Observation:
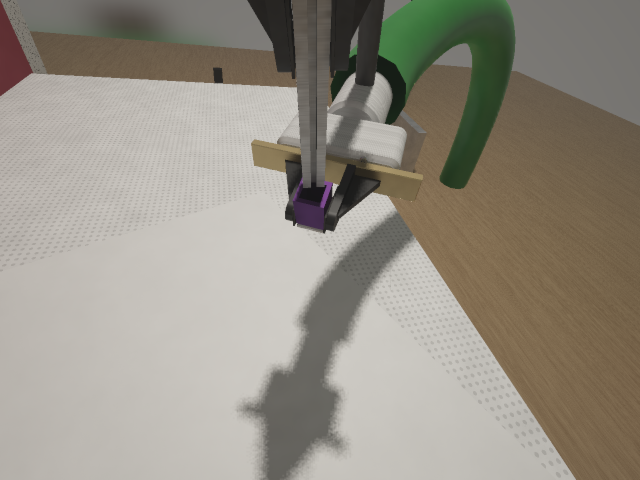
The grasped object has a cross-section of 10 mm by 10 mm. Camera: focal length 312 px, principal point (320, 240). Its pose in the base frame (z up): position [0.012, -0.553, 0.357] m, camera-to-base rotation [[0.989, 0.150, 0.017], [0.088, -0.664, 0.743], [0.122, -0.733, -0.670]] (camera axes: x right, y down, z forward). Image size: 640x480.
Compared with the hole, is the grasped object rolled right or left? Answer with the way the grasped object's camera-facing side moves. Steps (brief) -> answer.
Across its leading end, its midline runs from (302, 179) to (323, 178)
Matched to the hole, that would run from (303, 176) to (323, 181)
So it's rolled about 22° right
Answer: Right
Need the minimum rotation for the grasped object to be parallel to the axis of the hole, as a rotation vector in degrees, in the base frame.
[0, -2, -1]
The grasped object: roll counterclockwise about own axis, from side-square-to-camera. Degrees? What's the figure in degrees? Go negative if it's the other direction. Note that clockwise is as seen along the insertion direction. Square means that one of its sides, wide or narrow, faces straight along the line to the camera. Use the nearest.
4
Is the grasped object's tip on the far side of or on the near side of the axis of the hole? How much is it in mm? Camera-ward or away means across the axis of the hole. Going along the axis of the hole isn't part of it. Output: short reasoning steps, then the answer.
Leading end at (313, 178), hole at (312, 191)
Gap along the axis ≈ 5.0 mm
Pushed straight in, it lands at (313, 185)
Its miss has a component of 6.0 px to the far side
Scale that way ≈ 1.65 px/mm
Offset = 6.0 / 1.65 = 3.6 mm
Answer: 3.6 mm to the far side
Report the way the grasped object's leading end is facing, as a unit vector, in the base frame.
[0.07, 0.35, -0.93]
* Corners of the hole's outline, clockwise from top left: (305, 180), (326, 185), (320, 203), (298, 197)
